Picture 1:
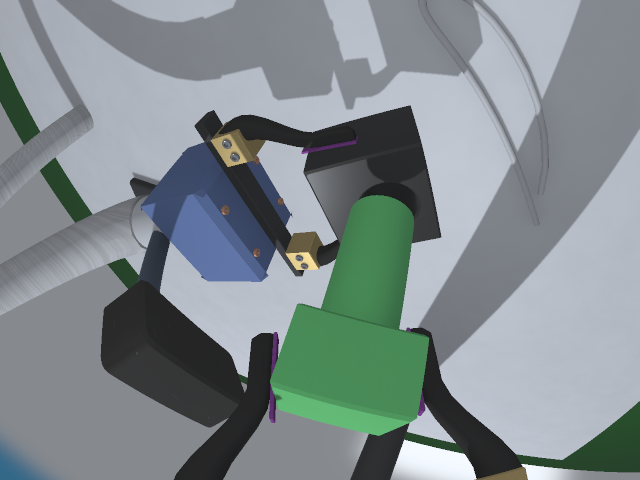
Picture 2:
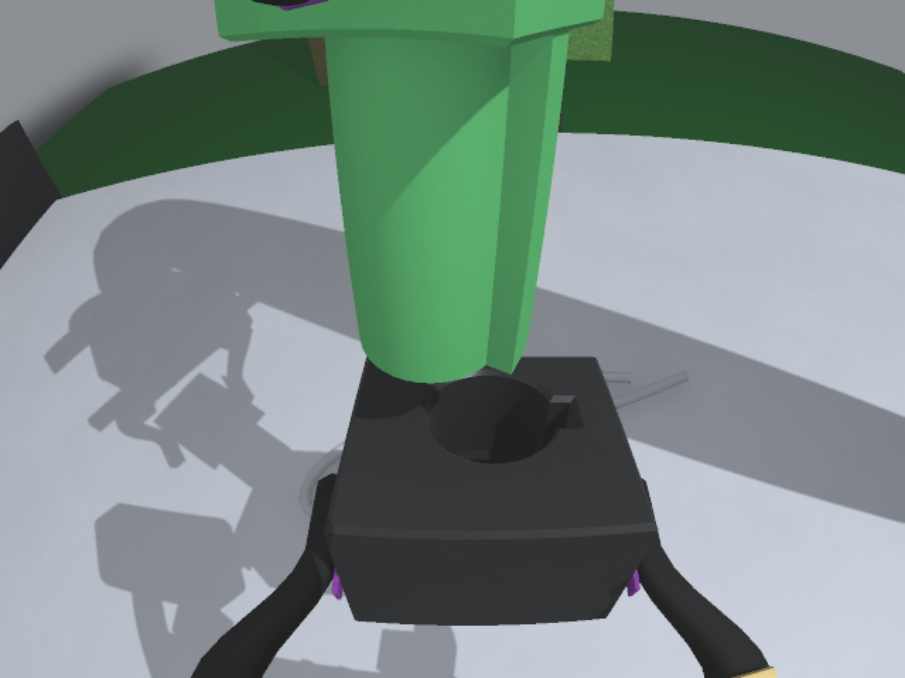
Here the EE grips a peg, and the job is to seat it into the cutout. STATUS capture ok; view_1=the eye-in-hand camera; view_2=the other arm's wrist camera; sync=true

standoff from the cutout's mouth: 19.5 mm
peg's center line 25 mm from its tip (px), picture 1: (371, 270)
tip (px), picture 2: (431, 332)
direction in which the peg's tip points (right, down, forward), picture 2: [-0.02, 0.72, 0.69]

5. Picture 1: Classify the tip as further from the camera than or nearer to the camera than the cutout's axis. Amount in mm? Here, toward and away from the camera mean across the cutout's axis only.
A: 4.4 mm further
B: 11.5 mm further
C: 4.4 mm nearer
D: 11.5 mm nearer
D

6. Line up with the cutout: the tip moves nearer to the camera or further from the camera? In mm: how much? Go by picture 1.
11.5 mm further
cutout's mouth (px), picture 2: (491, 411)
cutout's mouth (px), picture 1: (389, 207)
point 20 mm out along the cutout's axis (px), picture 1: (391, 239)
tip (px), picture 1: (382, 218)
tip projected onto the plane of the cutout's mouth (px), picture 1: (380, 187)

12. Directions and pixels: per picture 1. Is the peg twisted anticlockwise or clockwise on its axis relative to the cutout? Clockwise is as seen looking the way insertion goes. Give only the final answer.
clockwise

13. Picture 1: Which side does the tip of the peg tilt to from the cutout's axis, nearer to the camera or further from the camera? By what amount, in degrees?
3° nearer

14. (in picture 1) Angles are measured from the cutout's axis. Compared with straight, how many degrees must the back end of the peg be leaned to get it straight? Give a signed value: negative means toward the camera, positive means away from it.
-3°
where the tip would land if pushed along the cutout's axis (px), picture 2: (432, 413)
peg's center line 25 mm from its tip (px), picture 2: (429, 207)

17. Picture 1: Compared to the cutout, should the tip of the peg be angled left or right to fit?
Left.

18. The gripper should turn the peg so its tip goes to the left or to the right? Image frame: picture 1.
So the tip goes to the left.
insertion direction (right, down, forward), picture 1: [0.10, -0.72, 0.68]
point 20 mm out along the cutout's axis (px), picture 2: (498, 328)
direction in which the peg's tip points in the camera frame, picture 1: [0.26, -0.75, 0.61]
